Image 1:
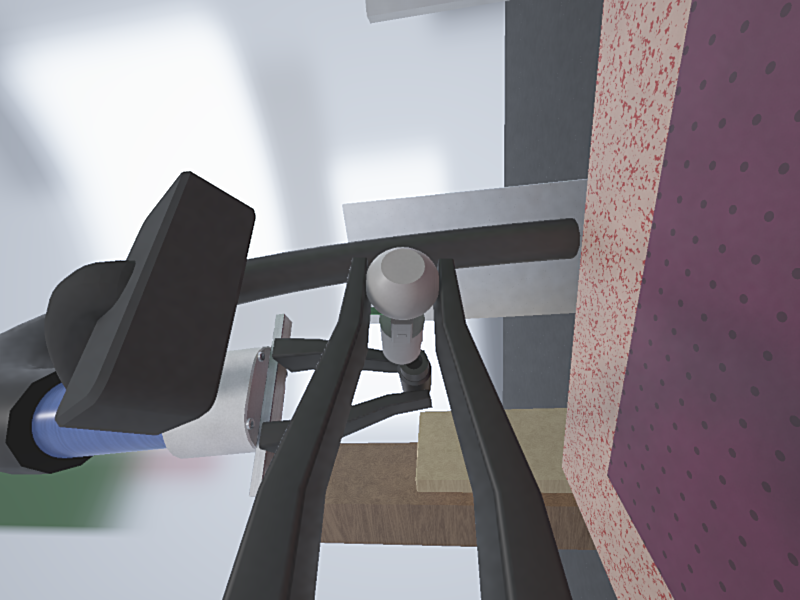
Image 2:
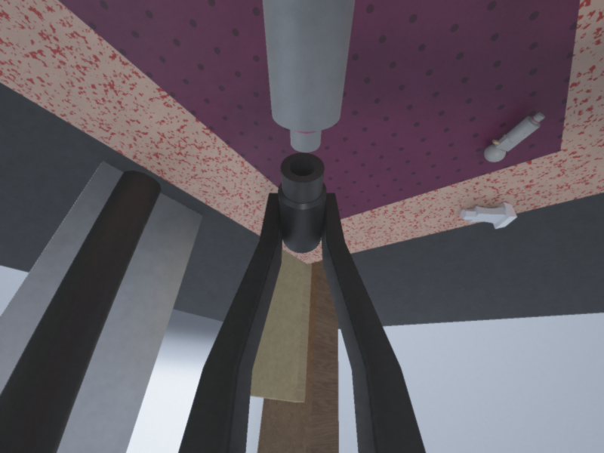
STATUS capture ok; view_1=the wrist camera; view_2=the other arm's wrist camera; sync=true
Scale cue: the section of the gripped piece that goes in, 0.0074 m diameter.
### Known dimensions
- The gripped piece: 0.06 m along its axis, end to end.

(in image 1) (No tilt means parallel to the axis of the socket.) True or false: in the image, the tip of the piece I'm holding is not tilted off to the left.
False

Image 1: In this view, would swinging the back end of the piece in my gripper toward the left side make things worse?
No

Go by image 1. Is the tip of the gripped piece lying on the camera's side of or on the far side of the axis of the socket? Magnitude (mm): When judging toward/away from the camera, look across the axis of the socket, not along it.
camera's side, 0.3 mm

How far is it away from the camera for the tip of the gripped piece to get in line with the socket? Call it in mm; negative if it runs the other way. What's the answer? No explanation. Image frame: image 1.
0.3

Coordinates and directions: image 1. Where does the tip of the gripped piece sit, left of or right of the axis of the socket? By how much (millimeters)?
left, 4.7 mm

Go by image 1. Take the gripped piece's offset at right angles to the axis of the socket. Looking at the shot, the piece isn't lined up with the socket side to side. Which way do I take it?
Right
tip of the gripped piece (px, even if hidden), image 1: [401, 353]
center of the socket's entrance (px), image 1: [413, 360]
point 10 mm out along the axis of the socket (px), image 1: [412, 352]
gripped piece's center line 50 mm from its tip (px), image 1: [402, 287]
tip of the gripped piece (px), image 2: [305, 144]
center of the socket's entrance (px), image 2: [302, 166]
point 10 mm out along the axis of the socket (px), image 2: [302, 138]
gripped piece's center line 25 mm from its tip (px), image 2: [308, 18]
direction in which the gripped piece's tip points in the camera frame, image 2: [-0.01, 0.64, 0.77]
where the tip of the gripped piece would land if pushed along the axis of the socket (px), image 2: [304, 178]
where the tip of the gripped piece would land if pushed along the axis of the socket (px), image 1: [403, 363]

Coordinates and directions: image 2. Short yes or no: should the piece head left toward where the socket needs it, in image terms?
Yes

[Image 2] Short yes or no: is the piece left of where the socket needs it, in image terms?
No
